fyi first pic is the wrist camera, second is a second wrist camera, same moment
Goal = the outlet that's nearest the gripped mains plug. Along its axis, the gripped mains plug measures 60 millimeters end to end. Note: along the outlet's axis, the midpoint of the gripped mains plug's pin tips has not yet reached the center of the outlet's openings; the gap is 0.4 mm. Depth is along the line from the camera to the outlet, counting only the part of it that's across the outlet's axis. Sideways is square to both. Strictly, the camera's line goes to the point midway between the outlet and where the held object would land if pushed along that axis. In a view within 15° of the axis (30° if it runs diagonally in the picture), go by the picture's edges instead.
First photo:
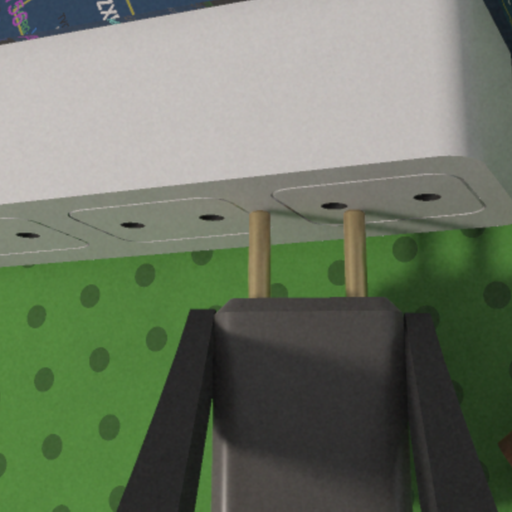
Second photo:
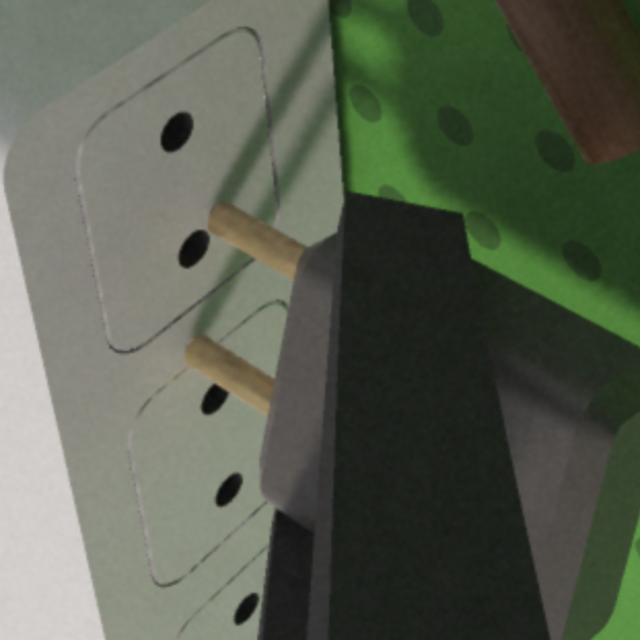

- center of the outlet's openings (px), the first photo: (379, 201)
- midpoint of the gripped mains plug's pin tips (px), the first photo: (306, 211)
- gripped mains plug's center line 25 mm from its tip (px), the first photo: (308, 339)
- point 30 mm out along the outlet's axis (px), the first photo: (384, 360)
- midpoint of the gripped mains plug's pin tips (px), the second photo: (204, 282)
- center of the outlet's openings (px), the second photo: (185, 192)
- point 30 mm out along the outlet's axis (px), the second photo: (370, 308)
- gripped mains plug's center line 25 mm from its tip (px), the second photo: (357, 374)
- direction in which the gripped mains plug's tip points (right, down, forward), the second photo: [-0.75, -0.31, 0.58]
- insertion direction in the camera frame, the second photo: [-0.73, -0.33, 0.61]
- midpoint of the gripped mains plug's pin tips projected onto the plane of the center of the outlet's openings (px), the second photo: (202, 281)
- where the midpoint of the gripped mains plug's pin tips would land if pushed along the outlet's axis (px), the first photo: (306, 209)
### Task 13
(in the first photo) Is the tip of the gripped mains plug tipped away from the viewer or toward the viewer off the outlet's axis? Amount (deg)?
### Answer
2° toward
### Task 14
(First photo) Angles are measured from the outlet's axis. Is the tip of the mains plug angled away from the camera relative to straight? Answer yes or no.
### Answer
no
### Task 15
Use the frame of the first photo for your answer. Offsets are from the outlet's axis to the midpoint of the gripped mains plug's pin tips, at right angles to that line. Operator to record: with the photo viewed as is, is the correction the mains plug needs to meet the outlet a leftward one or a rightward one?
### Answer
Rightward
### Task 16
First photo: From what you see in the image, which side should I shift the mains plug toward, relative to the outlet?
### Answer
The right
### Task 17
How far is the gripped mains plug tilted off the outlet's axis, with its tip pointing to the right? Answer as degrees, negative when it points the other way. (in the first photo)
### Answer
-1
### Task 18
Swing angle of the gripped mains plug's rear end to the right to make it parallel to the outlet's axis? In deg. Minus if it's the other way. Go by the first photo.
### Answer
-1
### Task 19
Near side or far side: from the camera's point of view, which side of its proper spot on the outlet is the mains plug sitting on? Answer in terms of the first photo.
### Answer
Far side
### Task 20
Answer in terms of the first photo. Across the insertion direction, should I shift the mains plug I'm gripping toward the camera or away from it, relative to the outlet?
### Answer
I should shift it toward the camera.
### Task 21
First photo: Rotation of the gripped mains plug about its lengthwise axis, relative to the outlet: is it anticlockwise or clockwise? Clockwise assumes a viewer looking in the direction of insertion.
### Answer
clockwise
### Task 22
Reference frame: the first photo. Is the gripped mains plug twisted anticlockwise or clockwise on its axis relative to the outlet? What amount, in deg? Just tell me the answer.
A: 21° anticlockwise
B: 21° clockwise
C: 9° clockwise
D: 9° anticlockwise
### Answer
B
